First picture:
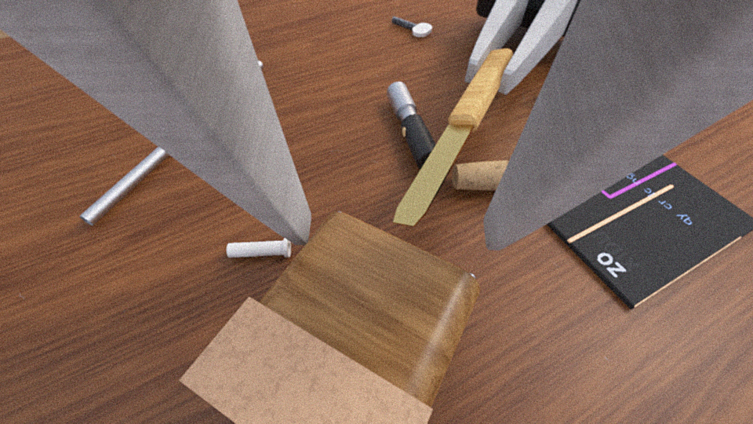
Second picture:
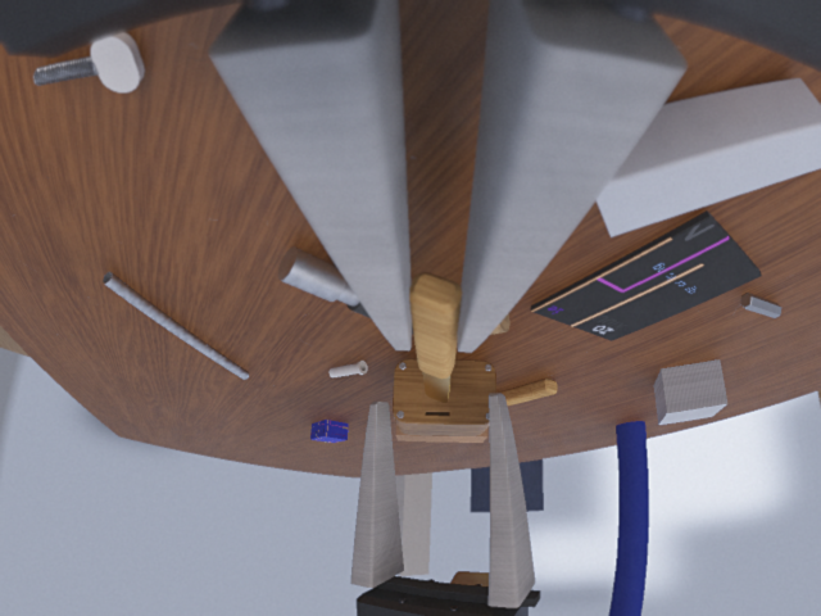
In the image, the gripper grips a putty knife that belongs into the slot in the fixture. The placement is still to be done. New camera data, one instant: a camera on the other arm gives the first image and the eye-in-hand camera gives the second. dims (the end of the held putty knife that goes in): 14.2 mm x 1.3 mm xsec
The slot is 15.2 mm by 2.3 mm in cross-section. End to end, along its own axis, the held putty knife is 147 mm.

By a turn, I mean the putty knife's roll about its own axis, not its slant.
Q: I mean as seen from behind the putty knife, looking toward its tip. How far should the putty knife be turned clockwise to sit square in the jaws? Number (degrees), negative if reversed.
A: -21

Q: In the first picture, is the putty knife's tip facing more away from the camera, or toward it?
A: toward

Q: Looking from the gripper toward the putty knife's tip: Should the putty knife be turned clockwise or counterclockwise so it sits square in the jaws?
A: counterclockwise
